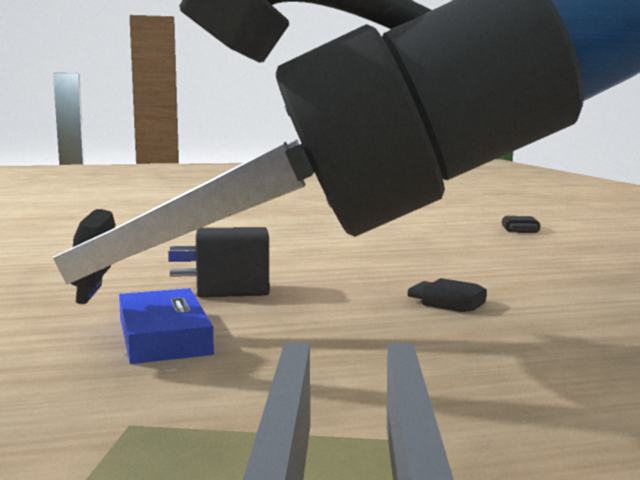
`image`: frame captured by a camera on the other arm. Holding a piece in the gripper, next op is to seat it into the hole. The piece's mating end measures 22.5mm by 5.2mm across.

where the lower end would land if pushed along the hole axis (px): (90, 312)
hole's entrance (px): (180, 304)
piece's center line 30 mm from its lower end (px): (95, 233)
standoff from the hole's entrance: 9 mm

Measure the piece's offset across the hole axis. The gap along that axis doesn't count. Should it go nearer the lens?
No

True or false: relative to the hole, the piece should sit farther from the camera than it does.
True
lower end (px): (88, 293)

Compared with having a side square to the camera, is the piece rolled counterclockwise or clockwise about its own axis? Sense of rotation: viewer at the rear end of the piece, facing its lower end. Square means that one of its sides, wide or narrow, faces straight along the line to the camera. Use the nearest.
clockwise
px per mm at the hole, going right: 2.1
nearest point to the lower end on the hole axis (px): (179, 286)
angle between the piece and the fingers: 54°

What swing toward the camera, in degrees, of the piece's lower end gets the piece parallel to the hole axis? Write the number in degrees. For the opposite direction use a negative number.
+13
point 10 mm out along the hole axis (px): (179, 284)

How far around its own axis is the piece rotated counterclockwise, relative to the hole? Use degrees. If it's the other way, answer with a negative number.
-22

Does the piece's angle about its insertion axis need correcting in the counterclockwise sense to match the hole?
Yes.

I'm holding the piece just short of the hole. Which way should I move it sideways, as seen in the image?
Right.
